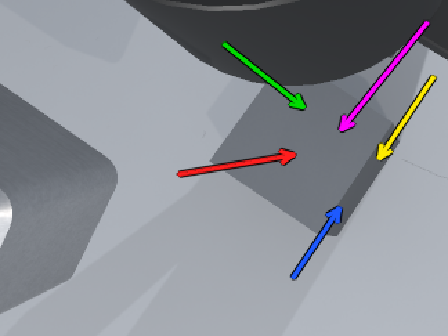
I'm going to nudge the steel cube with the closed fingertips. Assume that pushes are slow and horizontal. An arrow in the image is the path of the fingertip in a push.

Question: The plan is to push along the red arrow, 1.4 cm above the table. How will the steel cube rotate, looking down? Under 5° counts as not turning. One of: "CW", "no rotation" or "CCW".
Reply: no rotation
